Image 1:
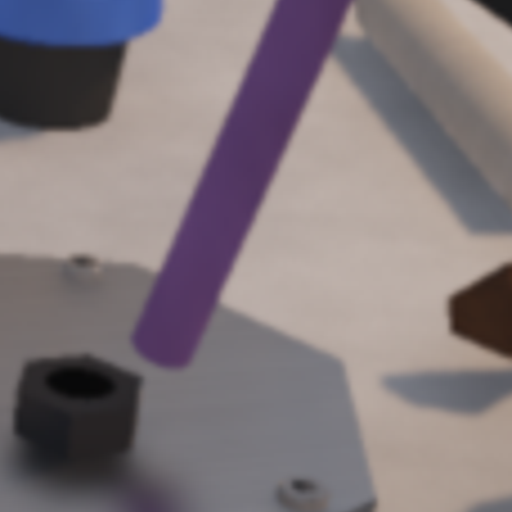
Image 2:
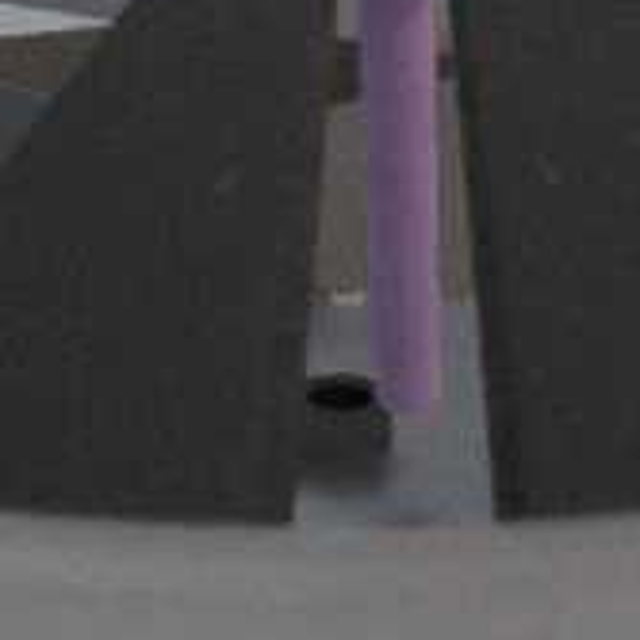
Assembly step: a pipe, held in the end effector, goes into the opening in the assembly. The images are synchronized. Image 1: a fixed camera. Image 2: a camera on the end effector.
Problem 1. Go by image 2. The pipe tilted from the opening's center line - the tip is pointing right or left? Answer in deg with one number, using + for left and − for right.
-3
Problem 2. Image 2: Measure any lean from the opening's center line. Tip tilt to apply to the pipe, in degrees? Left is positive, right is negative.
+3°
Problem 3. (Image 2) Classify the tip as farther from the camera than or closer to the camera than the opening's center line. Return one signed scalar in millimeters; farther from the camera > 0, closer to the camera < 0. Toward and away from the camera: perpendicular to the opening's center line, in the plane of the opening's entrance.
-6.7
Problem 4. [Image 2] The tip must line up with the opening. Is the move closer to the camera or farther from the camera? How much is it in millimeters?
Farther, 6.7 mm
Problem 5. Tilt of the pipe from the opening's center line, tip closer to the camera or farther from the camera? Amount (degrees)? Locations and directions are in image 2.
Farther, 18°
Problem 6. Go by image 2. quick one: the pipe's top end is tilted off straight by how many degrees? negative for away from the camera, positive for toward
+18°
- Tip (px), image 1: (161, 347)
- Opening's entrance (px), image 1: (80, 383)
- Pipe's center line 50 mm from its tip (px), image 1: (297, 39)
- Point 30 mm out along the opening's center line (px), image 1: (99, 171)
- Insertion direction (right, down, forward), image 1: [-0.03, 0.93, 0.35]
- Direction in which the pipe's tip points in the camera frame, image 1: [-0.24, 0.80, 0.55]
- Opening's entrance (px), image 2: (340, 397)
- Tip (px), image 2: (407, 393)
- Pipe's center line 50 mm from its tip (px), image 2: (398, 80)
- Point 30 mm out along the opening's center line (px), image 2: (344, 200)
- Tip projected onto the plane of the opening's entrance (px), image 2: (406, 418)
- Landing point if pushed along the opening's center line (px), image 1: (159, 375)
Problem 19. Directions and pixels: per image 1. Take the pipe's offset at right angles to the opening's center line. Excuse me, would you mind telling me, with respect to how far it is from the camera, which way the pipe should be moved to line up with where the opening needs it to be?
Nearer the camera
